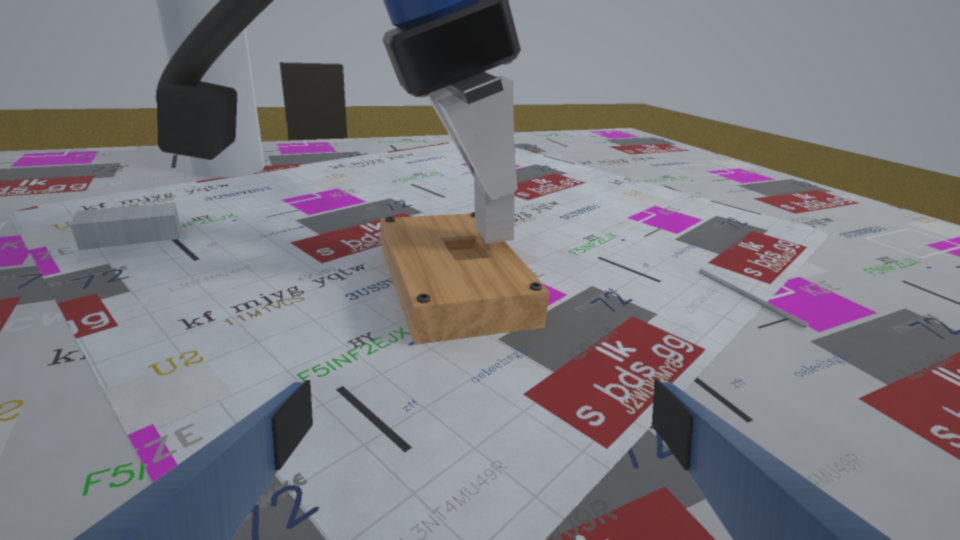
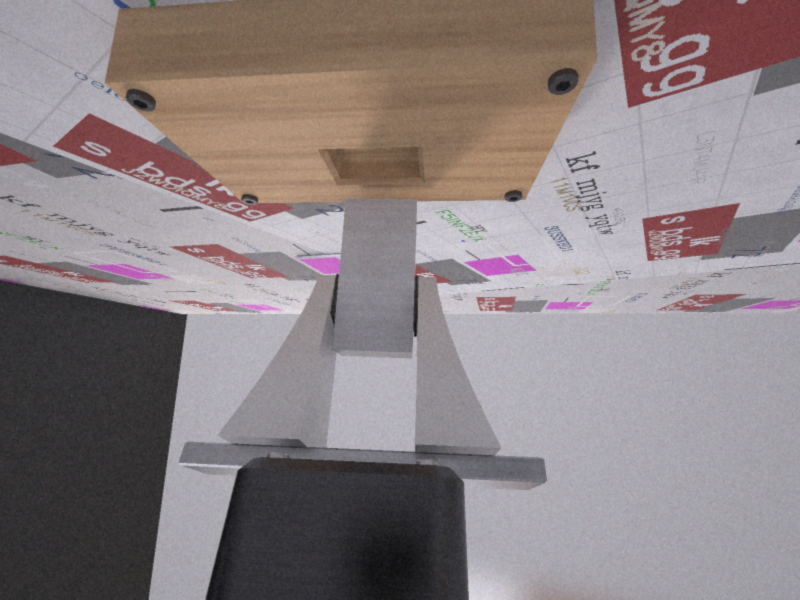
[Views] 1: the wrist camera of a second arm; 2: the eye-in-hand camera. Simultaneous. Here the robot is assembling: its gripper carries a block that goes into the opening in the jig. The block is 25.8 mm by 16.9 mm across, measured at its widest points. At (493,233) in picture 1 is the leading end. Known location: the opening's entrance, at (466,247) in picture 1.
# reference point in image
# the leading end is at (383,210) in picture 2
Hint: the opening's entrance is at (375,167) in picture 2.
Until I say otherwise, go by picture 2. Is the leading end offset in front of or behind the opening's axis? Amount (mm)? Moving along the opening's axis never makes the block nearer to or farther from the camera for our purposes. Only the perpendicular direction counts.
17 mm behind

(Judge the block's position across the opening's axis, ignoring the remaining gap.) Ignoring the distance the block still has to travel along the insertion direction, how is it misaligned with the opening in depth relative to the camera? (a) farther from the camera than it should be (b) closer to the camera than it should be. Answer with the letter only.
a

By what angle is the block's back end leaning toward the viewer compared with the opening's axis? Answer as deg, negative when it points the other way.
5
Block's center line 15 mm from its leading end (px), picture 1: (493,209)
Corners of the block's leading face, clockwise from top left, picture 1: (475,226), (501,223), (513,239), (485,243)
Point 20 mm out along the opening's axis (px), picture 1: (467,215)
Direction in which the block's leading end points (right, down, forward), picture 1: [0.02, 0.88, 0.48]
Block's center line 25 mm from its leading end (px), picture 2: (379,272)
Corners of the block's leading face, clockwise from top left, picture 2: (345,198), (417,199), (416,221), (352,220)
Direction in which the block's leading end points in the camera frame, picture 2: [0.04, -0.96, 0.26]
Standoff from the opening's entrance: 8 mm
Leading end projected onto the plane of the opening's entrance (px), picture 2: (383,191)
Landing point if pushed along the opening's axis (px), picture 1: (493,245)

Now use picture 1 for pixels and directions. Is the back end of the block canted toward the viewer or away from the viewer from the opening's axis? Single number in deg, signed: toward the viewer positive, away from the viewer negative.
1
